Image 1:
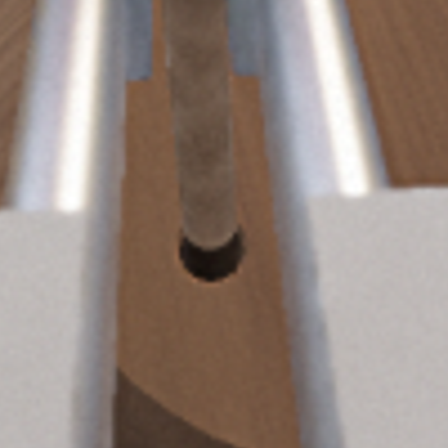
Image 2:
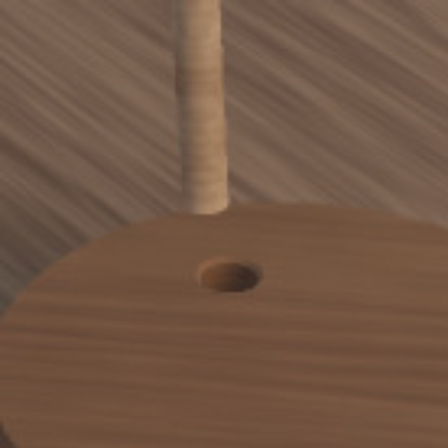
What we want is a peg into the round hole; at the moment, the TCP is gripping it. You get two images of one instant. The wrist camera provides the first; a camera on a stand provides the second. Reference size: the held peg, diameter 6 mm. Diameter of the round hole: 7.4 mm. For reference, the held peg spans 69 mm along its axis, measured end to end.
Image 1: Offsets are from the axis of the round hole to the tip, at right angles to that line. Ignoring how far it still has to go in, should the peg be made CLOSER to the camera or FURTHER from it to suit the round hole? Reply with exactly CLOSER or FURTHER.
FURTHER
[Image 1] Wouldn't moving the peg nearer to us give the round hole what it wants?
No
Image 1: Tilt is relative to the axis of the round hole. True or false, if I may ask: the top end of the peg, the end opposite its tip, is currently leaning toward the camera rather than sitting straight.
True
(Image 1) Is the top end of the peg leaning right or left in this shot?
Left.
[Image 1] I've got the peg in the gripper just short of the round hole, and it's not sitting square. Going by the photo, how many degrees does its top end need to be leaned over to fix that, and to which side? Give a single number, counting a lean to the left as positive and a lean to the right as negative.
-1.6°
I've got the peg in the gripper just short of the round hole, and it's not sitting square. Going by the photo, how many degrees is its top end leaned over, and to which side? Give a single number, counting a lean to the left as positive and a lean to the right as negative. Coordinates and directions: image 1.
1.6°
